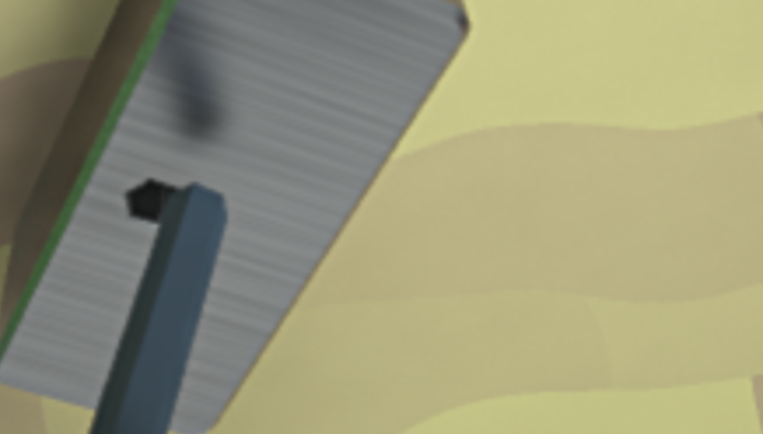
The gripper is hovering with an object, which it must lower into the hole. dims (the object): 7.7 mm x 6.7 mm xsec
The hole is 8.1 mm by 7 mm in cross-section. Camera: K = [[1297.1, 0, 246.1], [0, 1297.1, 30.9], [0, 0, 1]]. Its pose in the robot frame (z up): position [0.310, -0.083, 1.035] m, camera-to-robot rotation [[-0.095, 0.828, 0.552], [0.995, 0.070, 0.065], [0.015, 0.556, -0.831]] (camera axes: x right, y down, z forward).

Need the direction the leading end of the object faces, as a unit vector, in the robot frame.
[-0.02, 0.19, -0.98]
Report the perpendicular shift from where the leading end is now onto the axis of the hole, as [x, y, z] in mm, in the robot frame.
[7.2, -5.4, 0.0]
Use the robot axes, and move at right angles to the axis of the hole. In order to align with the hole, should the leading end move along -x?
No
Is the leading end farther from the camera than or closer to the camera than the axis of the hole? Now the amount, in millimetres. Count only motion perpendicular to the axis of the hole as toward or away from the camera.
7 mm closer
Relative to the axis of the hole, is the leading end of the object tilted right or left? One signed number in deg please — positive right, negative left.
11
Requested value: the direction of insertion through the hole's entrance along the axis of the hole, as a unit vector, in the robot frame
[0.00, 0.00, -1.00]
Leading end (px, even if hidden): (200, 203)
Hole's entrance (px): (154, 203)
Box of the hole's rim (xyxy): [126, 181, 183, 225]
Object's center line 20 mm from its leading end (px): (162, 323)
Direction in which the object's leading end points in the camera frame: [0.17, -0.55, 0.82]
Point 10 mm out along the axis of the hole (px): (151, 258)
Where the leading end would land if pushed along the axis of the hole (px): (200, 163)
